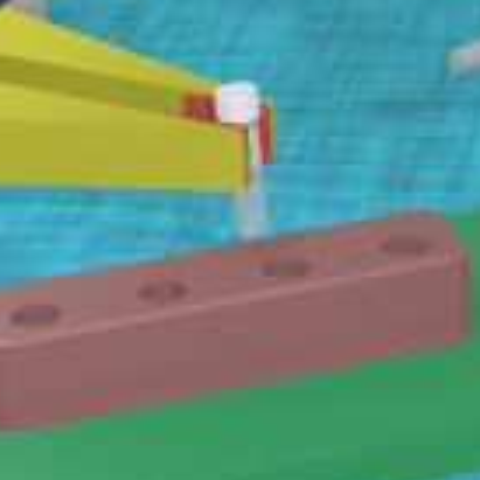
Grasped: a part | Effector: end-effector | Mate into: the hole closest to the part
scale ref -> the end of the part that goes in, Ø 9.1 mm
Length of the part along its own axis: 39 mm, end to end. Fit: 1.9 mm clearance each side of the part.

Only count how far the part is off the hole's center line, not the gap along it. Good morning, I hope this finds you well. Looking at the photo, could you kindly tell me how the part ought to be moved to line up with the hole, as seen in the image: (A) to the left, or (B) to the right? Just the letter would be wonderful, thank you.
B
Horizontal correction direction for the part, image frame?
right
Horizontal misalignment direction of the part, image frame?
left
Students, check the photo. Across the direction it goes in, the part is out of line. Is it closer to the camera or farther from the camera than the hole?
Farther
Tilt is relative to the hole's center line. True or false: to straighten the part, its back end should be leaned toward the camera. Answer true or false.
true
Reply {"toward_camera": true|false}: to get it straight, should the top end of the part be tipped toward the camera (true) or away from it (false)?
{"toward_camera": true}
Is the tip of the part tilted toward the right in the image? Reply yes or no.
yes
